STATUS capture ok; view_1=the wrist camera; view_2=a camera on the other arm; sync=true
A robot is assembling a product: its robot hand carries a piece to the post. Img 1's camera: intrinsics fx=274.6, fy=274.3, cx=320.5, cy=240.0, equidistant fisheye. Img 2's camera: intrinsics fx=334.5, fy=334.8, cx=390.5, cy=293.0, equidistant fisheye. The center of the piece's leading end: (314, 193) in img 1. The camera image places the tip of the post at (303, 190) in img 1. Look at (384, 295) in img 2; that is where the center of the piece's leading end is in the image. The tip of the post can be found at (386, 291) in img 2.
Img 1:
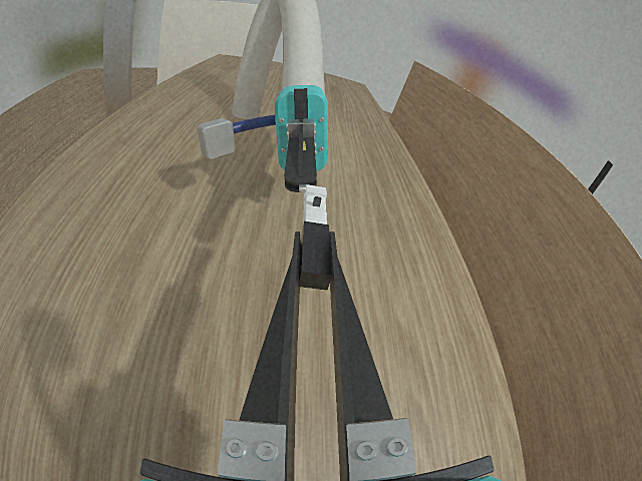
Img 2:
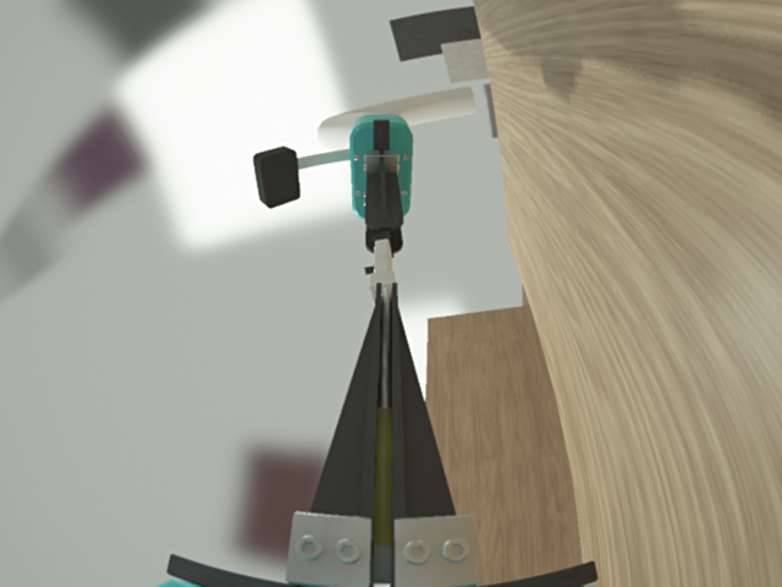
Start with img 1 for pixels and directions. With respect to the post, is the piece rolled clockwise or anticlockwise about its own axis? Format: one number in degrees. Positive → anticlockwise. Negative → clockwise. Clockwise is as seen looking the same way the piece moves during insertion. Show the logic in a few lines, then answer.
Across its leading end, its midline runs from (304, 192) to (324, 195)
Matched to the post, that would run from (304, 193) to (324, 193)
So it's rolled about 11° clockwise
Answer: -11
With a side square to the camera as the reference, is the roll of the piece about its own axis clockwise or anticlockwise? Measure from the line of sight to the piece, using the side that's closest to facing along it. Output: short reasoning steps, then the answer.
Across its leading end, its midline runs from (304, 192) to (324, 195)
Square to the camera, that would run from (304, 193) to (324, 193)
So it's rolled about 11° clockwise
Answer: Clockwise
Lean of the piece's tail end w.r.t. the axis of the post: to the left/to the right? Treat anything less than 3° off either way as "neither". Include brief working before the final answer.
Leading end at (314, 193)
50 mm back along its center line: (314, 240)
If it were straight, that would be at (317, 243)
The difference has a component of 3.0 px to the left
At about 1.93 px/mm, that's 3.0 / 1.93 = 1.6 mm
Its tail end leans asin(1.6 / 50) = 2° that way, so its leading end points to the right
Answer: neither
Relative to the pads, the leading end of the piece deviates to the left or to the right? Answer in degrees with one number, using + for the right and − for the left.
0
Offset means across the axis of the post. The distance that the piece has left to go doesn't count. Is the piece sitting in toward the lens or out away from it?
in
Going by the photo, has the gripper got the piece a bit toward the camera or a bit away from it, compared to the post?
A bit toward the camera, 1.2 mm.
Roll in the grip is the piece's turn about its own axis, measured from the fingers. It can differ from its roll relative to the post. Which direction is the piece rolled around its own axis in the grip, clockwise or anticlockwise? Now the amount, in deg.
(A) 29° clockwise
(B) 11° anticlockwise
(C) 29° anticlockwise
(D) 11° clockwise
D
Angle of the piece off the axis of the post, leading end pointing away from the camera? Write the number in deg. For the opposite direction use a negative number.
2
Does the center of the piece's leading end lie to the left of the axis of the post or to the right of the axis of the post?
Right
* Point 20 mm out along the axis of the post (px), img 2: (387, 266)
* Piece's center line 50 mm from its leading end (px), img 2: (383, 241)
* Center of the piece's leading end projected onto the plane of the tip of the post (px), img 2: (383, 304)
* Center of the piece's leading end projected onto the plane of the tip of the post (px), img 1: (314, 188)
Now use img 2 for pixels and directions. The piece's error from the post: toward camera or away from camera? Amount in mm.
Away from camera, 7.7 mm.
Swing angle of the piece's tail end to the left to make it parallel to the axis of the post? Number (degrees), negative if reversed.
-2
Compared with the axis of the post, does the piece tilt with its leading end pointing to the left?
No
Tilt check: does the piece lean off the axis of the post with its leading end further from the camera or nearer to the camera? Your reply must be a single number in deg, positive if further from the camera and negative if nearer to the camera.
2
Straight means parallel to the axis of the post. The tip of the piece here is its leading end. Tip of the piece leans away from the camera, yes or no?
Yes
